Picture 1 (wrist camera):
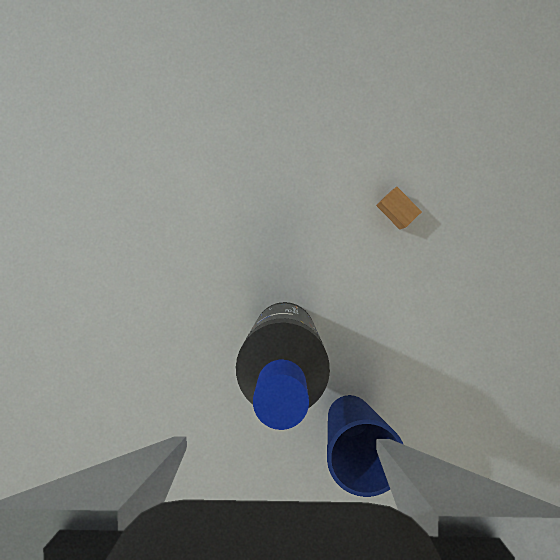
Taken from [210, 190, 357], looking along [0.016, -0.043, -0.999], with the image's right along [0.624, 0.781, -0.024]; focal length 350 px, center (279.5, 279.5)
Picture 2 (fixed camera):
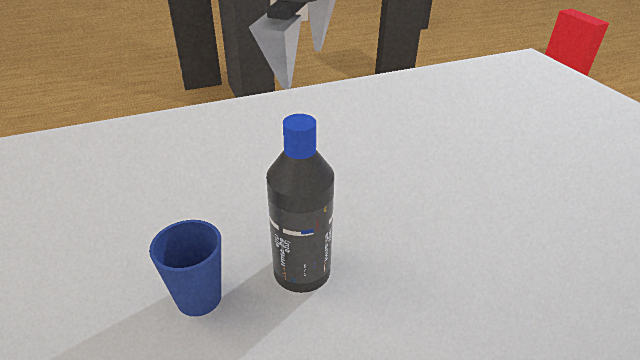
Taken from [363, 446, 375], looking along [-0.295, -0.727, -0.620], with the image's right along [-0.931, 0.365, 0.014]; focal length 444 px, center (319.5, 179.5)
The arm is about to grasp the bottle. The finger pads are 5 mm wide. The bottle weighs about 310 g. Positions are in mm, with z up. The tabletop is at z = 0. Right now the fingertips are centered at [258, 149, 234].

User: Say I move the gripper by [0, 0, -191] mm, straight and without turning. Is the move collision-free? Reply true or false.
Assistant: false

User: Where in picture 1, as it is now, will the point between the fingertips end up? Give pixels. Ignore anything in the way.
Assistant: [285, 336]

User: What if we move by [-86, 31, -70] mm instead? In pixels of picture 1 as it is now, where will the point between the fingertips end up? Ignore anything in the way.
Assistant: [229, 222]

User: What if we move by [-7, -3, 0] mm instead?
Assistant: [262, 432]

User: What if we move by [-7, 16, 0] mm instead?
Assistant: [303, 402]

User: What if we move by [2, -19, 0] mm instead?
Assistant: [245, 479]
